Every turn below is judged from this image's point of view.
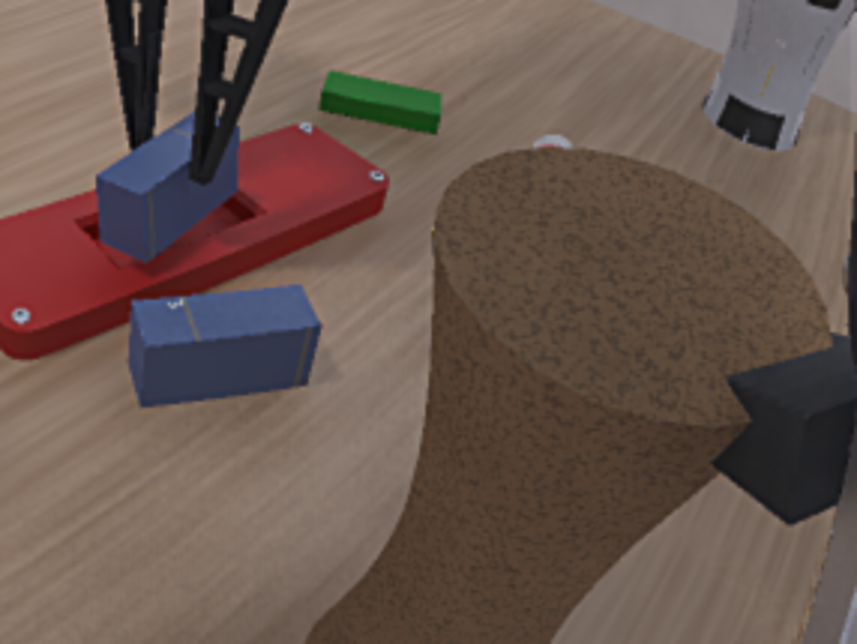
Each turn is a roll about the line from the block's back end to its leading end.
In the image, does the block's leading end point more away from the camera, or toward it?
away
